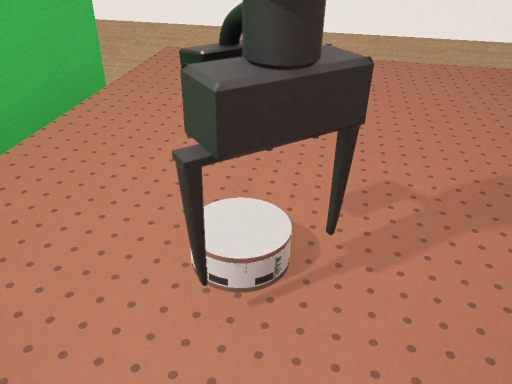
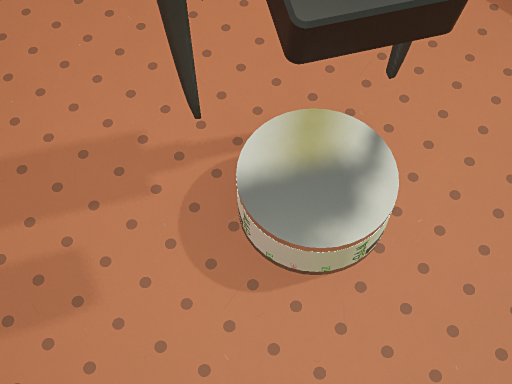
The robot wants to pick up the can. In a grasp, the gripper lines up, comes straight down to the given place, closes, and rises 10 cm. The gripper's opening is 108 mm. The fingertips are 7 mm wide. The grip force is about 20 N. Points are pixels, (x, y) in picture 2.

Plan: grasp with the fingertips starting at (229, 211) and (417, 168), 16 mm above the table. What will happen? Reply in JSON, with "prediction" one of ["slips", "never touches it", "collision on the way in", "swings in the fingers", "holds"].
{"prediction": "holds"}
